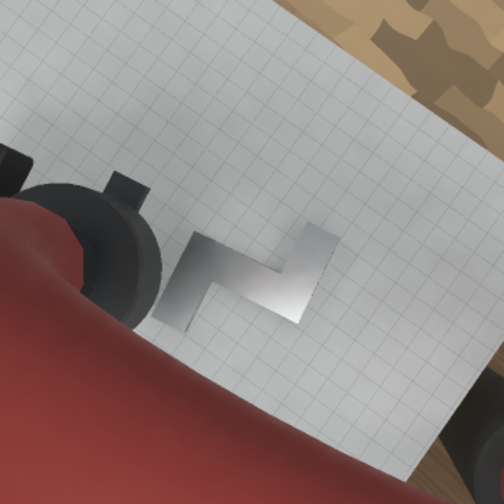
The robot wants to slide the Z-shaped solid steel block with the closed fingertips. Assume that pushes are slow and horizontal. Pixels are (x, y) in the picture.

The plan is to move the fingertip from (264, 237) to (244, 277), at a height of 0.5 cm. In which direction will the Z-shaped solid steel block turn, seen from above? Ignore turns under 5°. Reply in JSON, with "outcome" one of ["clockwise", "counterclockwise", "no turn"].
{"outcome": "no turn"}
